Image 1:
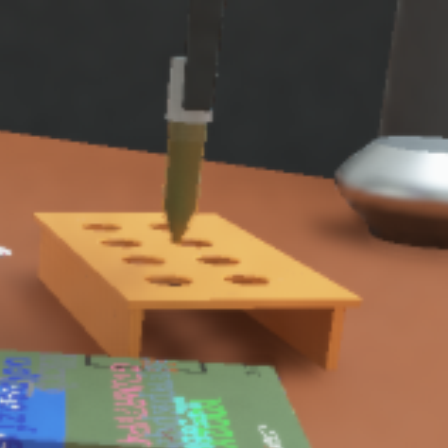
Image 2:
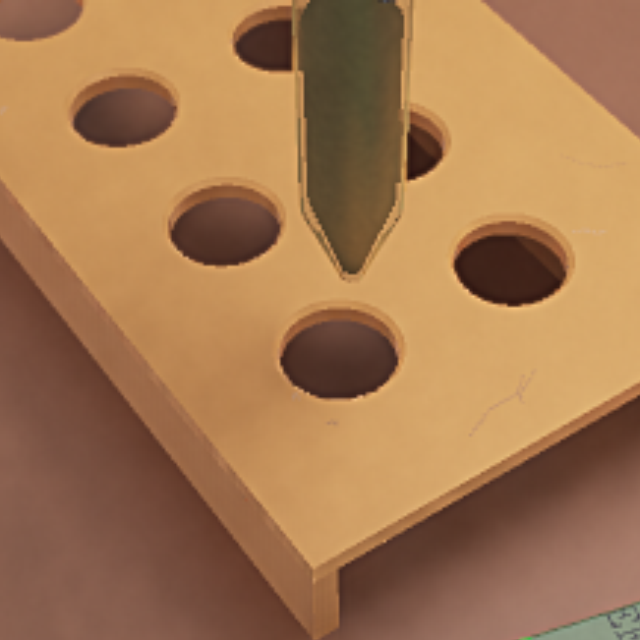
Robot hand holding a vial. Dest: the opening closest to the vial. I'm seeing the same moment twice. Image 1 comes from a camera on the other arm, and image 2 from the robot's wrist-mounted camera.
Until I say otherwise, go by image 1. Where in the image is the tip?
(176, 243)
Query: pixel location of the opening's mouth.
(167, 279)
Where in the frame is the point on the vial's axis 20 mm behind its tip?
(184, 162)
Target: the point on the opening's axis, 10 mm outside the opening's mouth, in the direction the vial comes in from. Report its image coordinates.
(171, 240)
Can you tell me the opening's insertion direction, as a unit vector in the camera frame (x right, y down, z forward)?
[-0.04, 0.94, 0.34]
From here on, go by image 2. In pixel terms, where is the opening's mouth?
(339, 348)
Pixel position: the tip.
(351, 273)
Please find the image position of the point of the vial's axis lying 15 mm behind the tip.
(352, 132)
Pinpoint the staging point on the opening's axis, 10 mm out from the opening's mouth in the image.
(338, 270)
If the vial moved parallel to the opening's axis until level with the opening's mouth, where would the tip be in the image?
(351, 346)
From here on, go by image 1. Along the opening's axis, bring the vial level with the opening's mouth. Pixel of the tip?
(172, 279)
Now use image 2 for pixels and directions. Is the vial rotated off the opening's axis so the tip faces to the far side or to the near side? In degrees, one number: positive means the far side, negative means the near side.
0.0
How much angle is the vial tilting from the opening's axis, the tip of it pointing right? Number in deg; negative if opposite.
0.0
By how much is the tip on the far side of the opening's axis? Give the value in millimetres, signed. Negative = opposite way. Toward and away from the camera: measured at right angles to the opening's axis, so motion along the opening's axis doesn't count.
0.3
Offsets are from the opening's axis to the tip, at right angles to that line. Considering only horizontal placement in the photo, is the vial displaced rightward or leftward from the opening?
It's displaced rightward.
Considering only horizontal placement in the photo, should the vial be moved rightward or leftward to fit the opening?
It should be moved leftward.
